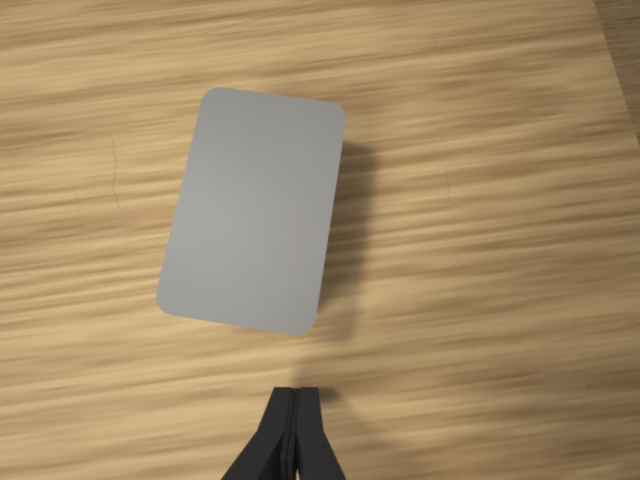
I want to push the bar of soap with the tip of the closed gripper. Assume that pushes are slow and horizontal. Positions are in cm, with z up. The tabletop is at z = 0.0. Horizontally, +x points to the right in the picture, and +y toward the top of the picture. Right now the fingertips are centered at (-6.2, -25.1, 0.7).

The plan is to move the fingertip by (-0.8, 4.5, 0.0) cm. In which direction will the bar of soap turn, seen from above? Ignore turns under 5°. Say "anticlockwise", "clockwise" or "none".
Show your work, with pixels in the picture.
The push goes from (296, 404) to (276, 282).
In the picture, it goes mostly up.
The center of mass is at (262, 211). Projected to the push's height, it's at (265, 214).
The push's line passes through the center of mass.
Pushing up, through the center of mass, slides it with almost no turn.
Answer: none
